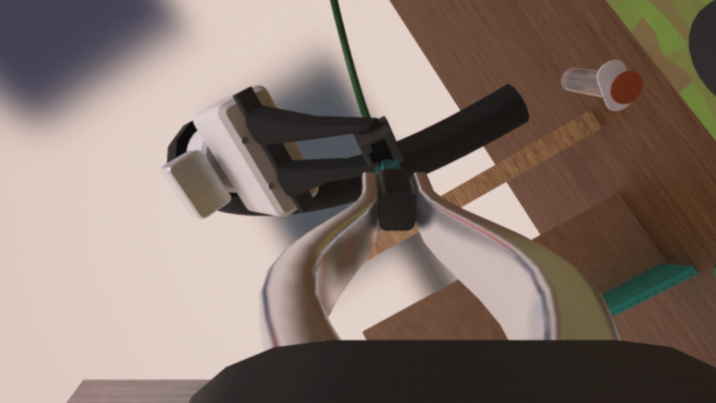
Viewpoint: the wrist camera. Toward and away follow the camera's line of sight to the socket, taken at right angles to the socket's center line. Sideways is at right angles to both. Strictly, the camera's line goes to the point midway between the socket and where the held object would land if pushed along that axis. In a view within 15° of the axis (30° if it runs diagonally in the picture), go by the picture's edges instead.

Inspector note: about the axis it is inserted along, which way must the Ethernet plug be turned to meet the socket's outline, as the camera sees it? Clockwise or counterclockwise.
counterclockwise
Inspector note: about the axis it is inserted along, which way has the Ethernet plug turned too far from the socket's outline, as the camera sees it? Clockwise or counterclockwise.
clockwise
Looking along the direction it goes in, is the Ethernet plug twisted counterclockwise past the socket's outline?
No.
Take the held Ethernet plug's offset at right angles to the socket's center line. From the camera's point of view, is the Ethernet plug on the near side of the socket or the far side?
The far side.
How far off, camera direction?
4.7 mm too far from the camera.
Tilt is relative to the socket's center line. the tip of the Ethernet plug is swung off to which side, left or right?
right
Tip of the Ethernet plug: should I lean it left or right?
Left.
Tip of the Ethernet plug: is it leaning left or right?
Right.
